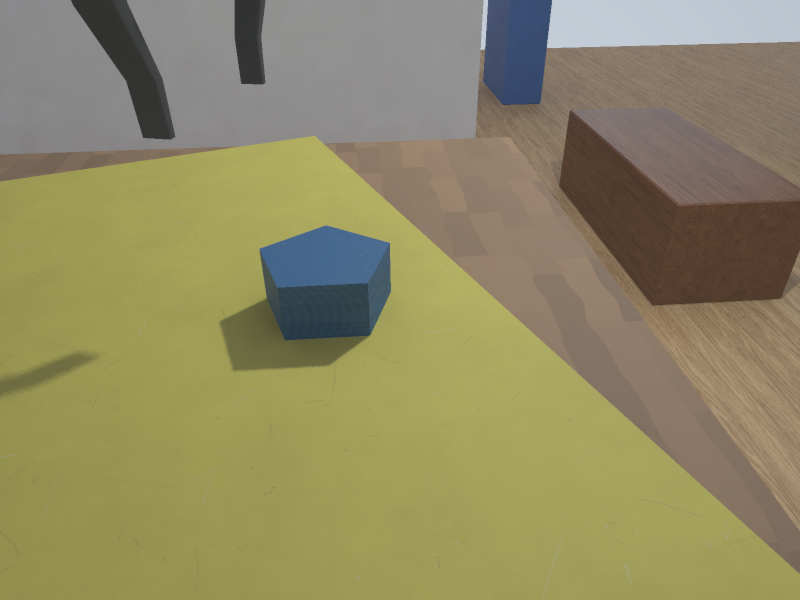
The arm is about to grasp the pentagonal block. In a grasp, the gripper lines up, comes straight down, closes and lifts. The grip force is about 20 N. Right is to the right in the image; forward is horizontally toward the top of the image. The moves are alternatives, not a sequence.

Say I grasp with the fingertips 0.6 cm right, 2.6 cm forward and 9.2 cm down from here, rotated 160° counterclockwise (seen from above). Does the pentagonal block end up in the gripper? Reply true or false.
false

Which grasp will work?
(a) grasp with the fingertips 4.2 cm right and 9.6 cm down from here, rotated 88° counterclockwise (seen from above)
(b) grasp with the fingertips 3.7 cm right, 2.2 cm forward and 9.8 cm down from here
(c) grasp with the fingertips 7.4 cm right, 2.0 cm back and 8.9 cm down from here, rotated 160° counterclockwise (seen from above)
(a)

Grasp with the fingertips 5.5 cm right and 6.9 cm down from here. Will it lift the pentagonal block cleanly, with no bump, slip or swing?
No

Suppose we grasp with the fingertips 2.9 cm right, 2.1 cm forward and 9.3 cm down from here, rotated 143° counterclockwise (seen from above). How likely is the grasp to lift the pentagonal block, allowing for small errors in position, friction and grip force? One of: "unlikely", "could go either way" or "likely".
likely

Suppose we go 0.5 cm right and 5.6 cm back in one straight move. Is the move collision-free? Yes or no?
Yes

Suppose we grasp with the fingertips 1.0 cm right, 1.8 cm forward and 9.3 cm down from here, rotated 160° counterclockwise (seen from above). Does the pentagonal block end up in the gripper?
No.

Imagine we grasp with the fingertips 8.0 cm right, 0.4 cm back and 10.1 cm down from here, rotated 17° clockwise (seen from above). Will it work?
No

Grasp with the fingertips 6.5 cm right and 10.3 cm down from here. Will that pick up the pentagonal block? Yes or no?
Yes

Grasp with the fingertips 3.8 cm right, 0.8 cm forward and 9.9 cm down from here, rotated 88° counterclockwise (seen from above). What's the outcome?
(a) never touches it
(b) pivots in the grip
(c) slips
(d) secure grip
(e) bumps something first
d

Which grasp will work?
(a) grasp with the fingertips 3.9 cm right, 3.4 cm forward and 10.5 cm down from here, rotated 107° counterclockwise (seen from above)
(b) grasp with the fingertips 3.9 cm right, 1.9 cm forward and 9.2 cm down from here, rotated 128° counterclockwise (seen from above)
(b)

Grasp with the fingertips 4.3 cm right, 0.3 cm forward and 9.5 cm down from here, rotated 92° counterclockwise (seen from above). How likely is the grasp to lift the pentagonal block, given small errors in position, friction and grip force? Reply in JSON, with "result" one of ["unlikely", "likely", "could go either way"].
{"result": "likely"}
